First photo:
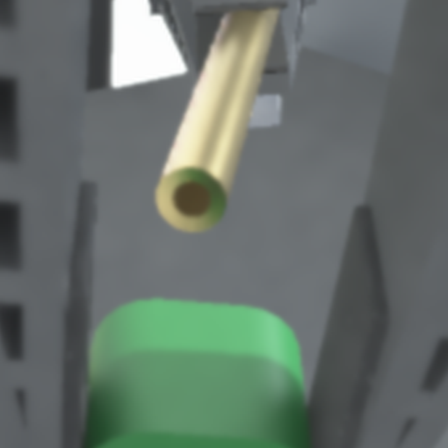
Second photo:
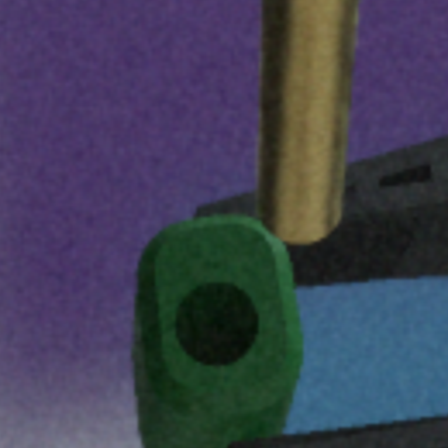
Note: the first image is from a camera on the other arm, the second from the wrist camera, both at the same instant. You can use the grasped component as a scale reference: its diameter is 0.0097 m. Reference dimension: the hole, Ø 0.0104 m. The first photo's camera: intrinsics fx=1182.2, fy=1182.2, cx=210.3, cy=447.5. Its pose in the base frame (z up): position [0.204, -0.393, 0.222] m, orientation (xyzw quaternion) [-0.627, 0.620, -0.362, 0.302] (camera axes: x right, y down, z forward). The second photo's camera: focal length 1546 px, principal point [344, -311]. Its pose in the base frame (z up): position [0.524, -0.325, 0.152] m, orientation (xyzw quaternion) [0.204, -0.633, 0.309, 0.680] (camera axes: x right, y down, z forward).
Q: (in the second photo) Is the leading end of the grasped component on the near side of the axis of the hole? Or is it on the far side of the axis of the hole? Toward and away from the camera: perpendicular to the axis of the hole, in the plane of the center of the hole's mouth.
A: far side

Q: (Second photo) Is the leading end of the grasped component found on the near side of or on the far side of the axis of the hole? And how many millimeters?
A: far side, 4.0 mm

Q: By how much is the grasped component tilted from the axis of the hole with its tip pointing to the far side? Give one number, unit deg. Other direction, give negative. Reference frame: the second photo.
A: -7.5

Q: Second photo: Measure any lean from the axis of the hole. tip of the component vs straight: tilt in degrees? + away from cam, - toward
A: -7.5°

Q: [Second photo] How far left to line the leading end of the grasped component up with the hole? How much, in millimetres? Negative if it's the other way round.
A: 6.8

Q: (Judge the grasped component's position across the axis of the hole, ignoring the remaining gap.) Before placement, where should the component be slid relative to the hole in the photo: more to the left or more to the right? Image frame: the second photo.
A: It should be slid more to the left.

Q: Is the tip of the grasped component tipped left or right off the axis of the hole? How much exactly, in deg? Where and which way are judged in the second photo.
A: right, 5.5°

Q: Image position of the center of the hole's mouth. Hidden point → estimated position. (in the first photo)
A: [175, 363]

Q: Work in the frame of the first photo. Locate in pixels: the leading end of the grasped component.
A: [191, 199]

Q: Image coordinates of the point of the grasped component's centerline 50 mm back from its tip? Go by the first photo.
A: [232, 72]

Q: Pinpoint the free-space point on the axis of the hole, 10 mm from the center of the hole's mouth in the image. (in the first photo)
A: [175, 317]

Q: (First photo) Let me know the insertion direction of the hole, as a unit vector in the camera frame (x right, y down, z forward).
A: [0.02, 0.65, -0.76]

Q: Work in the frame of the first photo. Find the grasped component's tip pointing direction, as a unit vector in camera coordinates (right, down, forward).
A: [-0.13, 0.60, -0.79]

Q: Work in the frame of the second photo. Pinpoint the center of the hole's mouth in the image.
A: [216, 323]

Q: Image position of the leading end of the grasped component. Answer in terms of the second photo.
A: [299, 204]

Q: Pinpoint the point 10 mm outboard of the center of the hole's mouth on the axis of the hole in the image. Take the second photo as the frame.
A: [222, 290]

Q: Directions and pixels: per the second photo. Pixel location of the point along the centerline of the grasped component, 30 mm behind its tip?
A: [308, 30]

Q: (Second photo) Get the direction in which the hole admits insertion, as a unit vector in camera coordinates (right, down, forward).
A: [-0.12, 0.69, 0.72]

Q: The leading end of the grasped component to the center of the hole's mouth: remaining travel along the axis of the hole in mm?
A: 27.3 mm

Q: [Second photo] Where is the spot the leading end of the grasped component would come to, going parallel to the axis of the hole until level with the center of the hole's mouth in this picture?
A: [276, 302]

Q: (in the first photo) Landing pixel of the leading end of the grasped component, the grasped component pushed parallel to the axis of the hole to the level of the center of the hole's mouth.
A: [193, 312]

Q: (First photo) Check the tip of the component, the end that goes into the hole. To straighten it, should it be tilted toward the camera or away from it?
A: Away from it

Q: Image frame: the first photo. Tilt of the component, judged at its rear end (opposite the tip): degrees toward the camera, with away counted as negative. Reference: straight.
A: -3.6°
